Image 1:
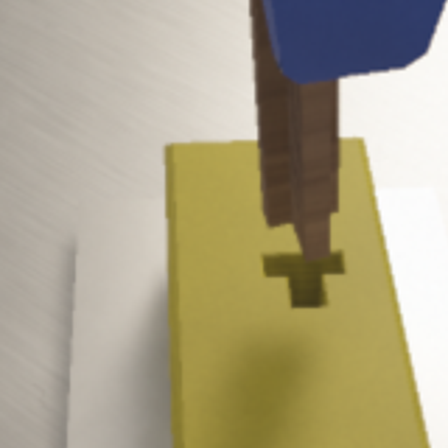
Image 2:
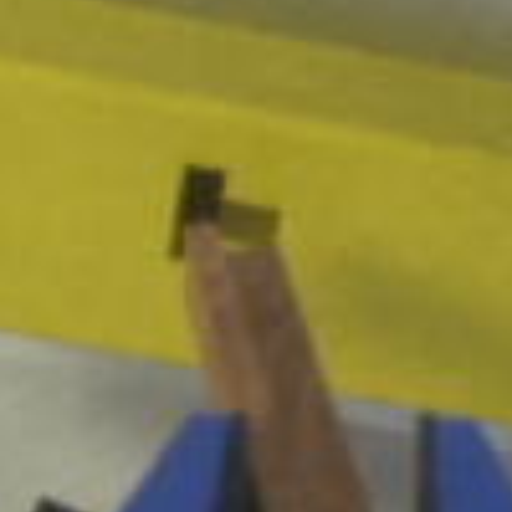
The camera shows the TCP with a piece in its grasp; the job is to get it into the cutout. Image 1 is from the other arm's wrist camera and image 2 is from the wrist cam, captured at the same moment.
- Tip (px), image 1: (307, 230)
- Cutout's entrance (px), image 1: (305, 279)
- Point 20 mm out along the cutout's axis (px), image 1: (309, 118)
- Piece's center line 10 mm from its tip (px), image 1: (306, 166)
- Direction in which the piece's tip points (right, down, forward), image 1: [-0.03, 0.58, 0.81]
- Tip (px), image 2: (231, 262)
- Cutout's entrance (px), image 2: (228, 222)
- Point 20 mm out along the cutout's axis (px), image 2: (209, 337)
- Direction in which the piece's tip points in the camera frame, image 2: [-0.20, -0.58, 0.79]
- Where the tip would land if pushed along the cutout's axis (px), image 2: (237, 224)
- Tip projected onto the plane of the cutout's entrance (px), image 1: (306, 283)

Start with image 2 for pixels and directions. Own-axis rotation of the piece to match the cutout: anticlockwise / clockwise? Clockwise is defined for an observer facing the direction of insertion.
Clockwise

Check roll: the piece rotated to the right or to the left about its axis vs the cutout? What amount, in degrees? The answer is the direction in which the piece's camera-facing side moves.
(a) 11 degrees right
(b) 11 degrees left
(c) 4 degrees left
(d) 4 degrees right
b

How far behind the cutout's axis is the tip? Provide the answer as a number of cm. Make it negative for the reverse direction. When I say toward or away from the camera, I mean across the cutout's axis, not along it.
0.0

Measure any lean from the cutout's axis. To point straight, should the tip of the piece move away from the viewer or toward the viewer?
away

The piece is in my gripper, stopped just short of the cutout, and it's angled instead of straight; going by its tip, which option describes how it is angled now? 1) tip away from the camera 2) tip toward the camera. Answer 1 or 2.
2

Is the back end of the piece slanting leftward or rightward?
It slants rightward.

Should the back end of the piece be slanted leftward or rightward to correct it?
It should be slanted leftward.

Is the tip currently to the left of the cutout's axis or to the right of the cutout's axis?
Right
